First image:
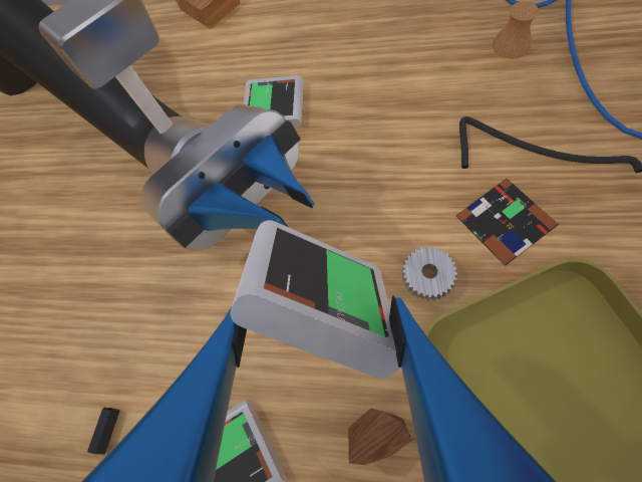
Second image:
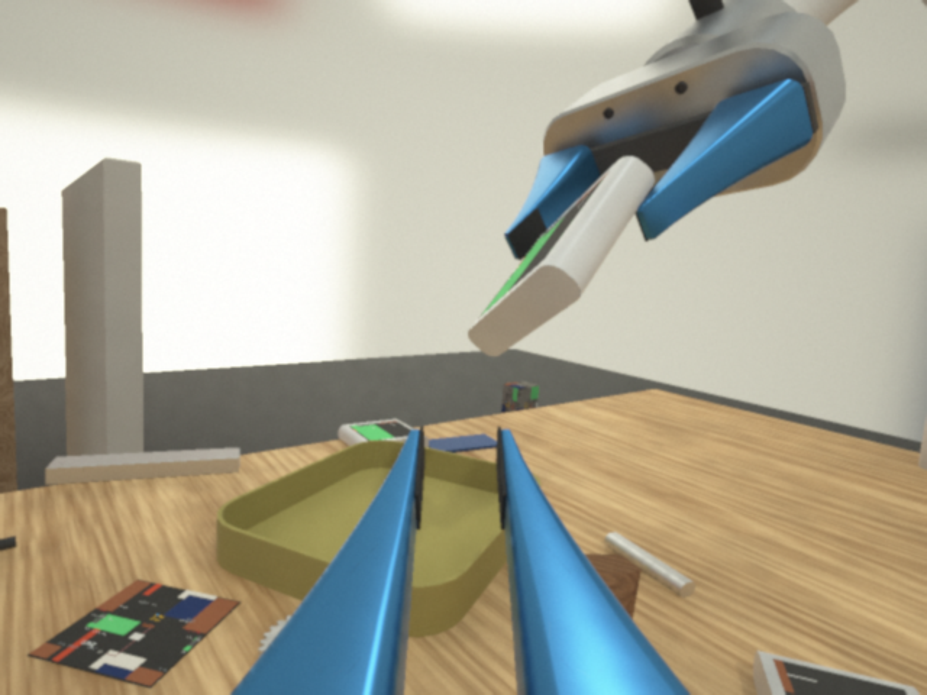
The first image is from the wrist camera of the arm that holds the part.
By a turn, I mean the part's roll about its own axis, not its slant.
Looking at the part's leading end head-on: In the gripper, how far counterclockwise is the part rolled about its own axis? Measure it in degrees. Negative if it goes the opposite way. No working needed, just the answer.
26

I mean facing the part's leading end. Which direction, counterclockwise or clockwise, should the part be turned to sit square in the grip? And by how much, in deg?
26 degrees clockwise

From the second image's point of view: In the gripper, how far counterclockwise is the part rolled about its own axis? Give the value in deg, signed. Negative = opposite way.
26
